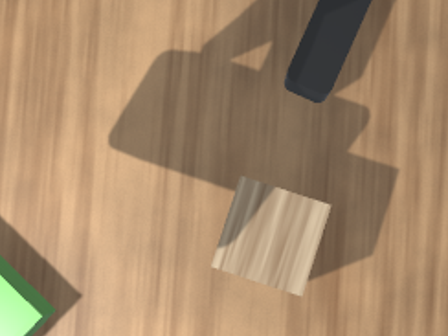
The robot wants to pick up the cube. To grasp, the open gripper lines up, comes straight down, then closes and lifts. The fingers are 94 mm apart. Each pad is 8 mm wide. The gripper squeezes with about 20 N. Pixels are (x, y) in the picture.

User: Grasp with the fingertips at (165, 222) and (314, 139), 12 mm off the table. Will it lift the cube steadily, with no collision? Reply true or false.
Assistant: false
